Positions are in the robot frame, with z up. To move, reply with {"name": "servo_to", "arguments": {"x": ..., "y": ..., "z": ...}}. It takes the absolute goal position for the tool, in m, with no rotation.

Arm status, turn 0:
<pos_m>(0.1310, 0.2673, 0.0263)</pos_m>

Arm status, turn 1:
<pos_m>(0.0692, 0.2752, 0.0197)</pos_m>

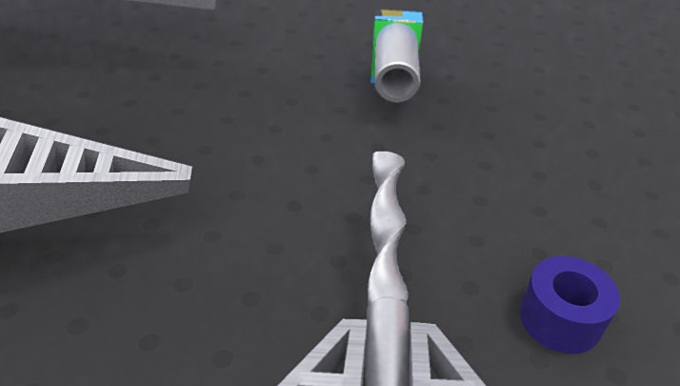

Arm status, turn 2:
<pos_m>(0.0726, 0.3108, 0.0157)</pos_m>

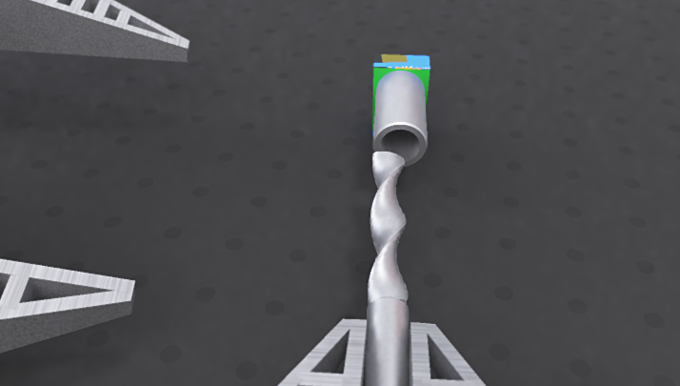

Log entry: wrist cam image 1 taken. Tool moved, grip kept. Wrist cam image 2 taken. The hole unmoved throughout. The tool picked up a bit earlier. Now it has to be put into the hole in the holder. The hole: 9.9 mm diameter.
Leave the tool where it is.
{"name": "servo_to", "arguments": {"x": 0.0726, "y": 0.3108, "z": 0.0157}}
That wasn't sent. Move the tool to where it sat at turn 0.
{"name": "servo_to", "arguments": {"x": 0.1310, "y": 0.2673, "z": 0.0263}}
